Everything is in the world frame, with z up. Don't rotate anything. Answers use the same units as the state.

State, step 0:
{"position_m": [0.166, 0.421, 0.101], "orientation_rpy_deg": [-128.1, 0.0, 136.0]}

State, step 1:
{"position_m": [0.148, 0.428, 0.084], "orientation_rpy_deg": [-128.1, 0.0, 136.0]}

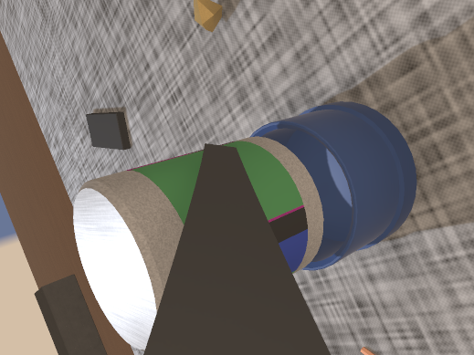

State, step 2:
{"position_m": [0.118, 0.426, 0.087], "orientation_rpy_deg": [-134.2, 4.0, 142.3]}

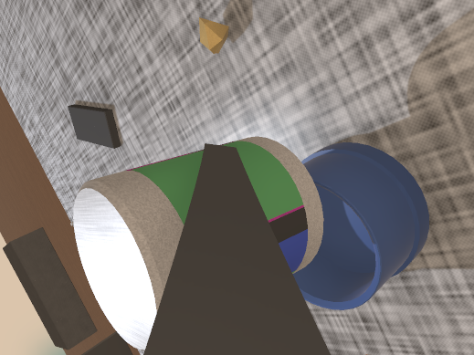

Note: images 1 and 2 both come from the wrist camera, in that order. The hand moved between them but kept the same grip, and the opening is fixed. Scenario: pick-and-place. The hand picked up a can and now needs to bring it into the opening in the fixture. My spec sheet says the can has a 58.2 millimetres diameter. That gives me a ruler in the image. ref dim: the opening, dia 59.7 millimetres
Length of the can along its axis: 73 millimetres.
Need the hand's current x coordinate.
0.118

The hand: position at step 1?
[0.148, 0.428, 0.084]

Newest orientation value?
[-134.2, 4.0, 142.3]
